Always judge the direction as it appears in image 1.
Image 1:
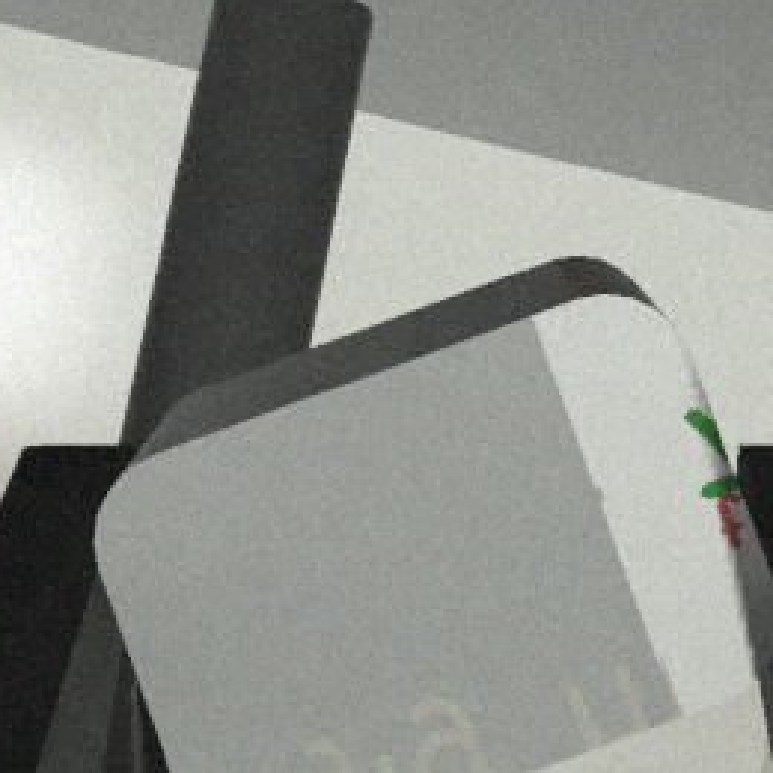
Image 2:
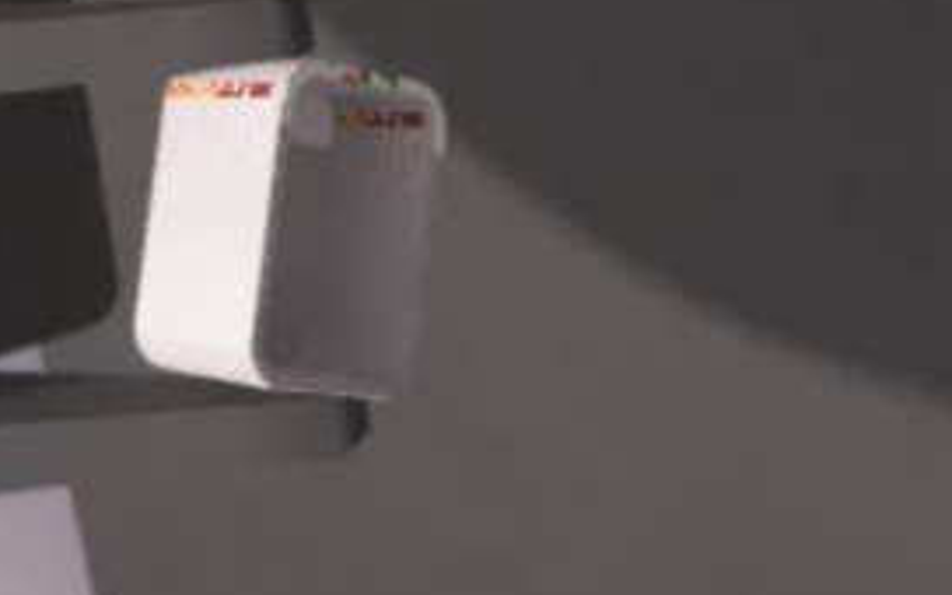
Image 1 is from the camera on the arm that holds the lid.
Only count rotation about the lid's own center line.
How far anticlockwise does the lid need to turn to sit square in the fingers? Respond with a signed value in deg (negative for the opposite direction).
-20.0
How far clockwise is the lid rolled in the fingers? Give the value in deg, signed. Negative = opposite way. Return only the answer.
-20.0
